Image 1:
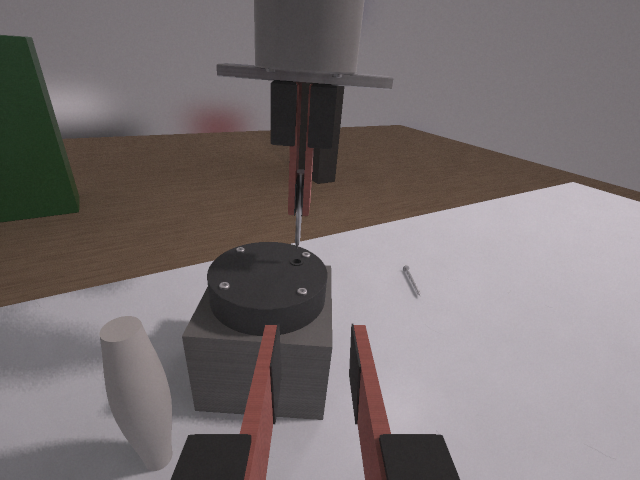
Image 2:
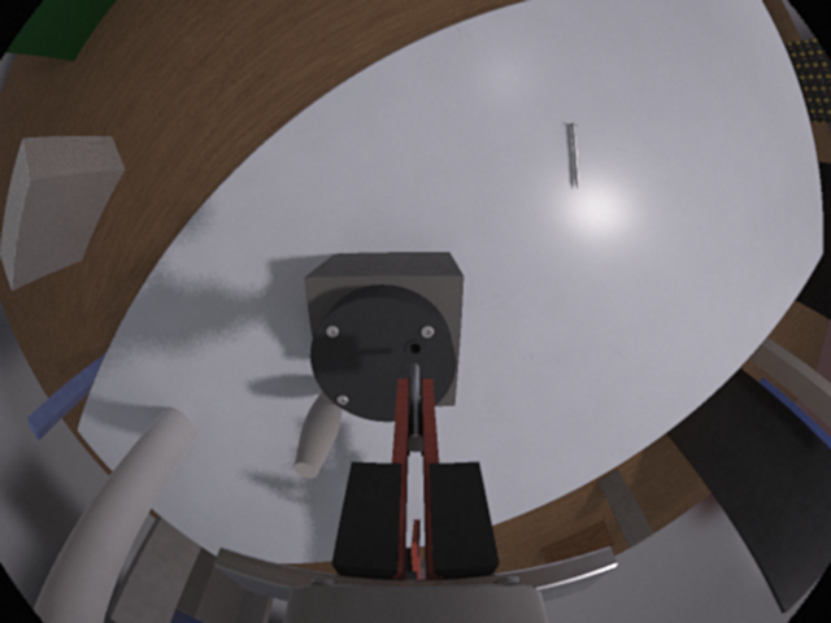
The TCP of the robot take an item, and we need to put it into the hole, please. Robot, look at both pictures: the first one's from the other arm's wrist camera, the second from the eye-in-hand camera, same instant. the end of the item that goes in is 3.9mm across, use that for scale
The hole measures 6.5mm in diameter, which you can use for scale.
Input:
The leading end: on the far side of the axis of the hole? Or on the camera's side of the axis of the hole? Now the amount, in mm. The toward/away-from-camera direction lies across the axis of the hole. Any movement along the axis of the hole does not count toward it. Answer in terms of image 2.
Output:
1 mm to the far side
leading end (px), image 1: x=296, y=248
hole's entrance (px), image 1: x=296, y=261
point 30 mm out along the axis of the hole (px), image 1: x=298, y=225
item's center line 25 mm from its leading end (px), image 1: x=298, y=217
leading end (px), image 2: x=414, y=361
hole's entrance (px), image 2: x=415, y=348
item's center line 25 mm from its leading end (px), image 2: x=415, y=390
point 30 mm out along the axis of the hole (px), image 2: x=414, y=380
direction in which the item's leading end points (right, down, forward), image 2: [-0.01, -0.37, 0.93]
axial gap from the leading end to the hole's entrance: 12 mm
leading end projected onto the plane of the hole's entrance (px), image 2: x=414, y=350
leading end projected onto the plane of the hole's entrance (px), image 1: x=296, y=261

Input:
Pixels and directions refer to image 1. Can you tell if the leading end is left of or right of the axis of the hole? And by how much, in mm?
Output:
0 mm
